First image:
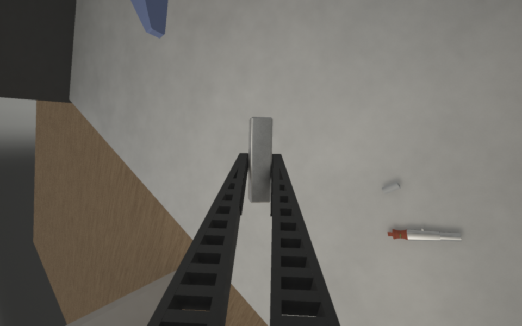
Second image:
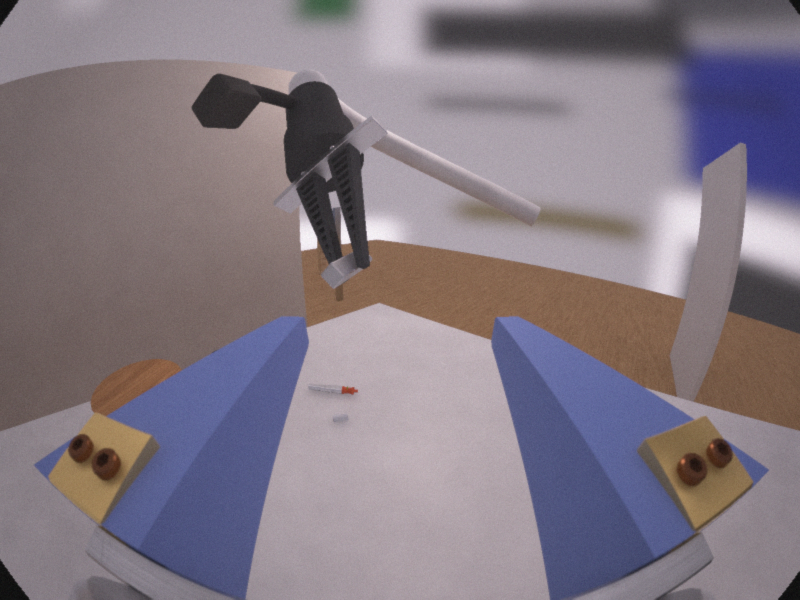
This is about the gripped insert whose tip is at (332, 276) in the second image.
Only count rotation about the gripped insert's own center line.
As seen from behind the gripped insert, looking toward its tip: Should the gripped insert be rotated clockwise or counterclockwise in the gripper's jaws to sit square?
Counterclockwise
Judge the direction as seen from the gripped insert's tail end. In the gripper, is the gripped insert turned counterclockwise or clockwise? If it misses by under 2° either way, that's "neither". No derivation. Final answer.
Clockwise
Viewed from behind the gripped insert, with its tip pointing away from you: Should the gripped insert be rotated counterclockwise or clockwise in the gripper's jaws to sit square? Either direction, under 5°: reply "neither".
Counterclockwise
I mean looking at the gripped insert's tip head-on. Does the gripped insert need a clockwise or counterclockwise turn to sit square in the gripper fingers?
Clockwise
